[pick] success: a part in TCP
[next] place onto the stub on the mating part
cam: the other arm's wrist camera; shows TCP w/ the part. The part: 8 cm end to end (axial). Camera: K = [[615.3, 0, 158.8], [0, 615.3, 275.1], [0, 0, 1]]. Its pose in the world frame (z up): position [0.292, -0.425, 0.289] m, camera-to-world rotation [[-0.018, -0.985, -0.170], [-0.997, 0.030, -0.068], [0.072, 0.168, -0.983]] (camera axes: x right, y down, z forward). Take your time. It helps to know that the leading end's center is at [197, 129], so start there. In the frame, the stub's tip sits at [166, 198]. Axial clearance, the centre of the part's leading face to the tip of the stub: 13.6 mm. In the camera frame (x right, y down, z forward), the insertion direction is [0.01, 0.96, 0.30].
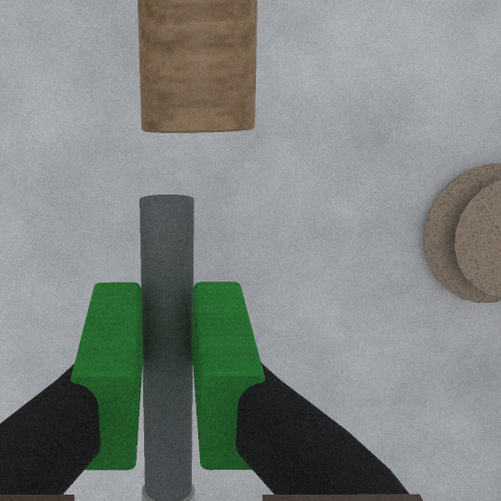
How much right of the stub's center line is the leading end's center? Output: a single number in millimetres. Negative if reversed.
5.2

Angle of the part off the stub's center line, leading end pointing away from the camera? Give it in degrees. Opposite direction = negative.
-1

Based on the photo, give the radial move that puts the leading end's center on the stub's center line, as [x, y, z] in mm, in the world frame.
[2.3, 3.3, -17.5]

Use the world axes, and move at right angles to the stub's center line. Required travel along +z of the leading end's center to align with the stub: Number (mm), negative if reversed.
-17.5

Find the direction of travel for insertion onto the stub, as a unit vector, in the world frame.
[-0.99, 0.00, -0.13]

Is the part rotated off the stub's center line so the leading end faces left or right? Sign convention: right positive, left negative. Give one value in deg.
1

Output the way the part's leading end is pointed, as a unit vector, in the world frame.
[-0.99, -0.01, -0.11]

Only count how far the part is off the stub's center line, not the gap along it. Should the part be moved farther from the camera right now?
Yes

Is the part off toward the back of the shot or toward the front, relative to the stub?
Toward the front

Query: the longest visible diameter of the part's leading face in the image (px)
113 px

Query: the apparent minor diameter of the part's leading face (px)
6 px

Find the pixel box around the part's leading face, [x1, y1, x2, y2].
[141, 126, 254, 133]

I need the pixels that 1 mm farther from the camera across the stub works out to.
1.0

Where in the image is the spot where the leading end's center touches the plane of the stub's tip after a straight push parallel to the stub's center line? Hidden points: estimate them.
[197, 218]

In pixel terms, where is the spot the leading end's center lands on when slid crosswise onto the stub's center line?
[166, 123]

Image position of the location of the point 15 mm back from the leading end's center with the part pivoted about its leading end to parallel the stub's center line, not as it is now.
[198, 23]
